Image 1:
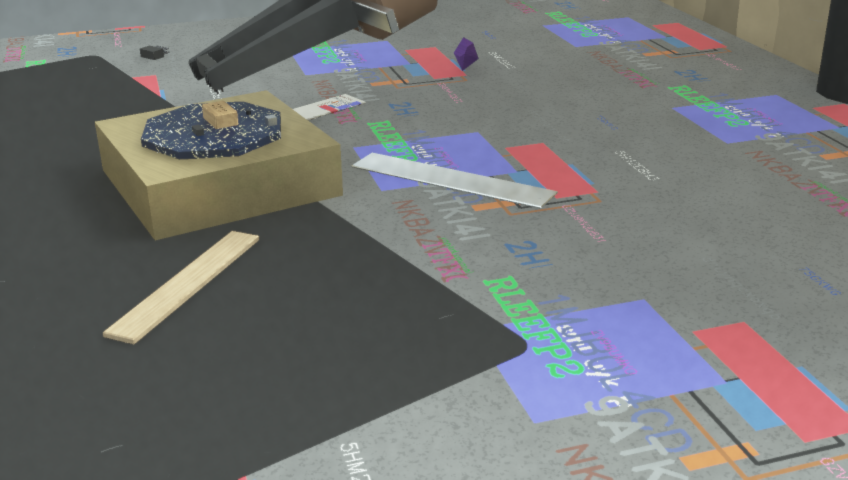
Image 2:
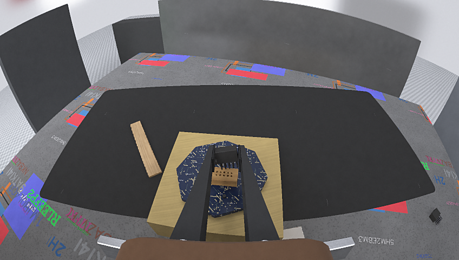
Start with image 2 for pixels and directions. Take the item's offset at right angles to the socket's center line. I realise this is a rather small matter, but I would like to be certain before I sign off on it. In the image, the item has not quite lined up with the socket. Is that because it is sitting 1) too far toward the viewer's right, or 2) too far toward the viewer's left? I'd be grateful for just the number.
1
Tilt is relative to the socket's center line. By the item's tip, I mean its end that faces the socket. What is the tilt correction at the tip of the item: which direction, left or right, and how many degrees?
Left, 10.4°
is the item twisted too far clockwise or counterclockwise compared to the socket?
counterclockwise
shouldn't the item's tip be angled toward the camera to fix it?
no
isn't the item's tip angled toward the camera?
yes
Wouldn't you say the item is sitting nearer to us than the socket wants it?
Yes
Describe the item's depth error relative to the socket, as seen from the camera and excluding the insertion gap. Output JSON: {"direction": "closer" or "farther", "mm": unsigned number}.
{"direction": "closer", "mm": 1.1}
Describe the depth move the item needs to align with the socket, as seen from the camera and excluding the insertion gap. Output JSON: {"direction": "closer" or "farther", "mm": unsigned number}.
{"direction": "farther", "mm": 1.1}
